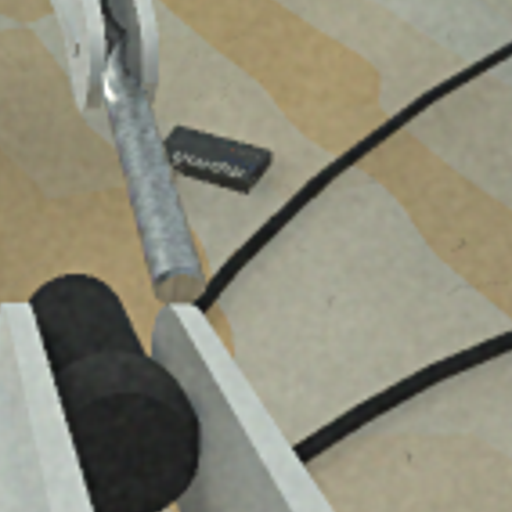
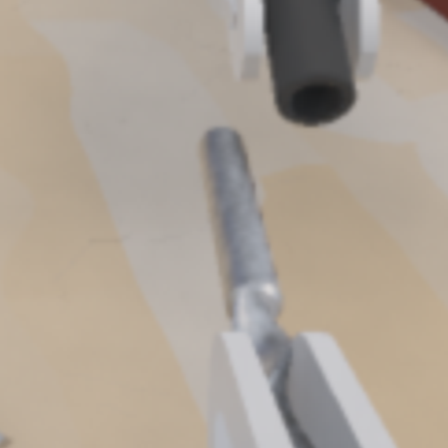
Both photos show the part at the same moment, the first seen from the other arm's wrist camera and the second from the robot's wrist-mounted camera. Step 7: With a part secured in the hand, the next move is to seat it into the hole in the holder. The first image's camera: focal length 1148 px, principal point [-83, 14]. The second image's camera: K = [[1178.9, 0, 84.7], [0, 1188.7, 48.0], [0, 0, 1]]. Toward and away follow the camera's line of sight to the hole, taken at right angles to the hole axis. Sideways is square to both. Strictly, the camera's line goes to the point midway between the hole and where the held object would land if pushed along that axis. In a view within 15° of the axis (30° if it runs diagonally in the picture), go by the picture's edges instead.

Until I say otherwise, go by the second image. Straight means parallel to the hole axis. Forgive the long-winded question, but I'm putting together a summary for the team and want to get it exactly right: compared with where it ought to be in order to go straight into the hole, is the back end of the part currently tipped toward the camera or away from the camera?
Toward

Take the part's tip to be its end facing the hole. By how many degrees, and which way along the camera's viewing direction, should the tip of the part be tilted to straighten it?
21° toward the camera

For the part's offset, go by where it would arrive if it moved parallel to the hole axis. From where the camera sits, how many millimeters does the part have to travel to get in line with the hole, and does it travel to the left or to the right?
12.2 mm, to the right

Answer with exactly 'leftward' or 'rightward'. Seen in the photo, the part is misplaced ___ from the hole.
leftward

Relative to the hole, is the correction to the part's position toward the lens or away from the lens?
Away from the lens

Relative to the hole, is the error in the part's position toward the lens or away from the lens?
Toward the lens

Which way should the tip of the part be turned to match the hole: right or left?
Right

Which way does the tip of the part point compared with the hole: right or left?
Left
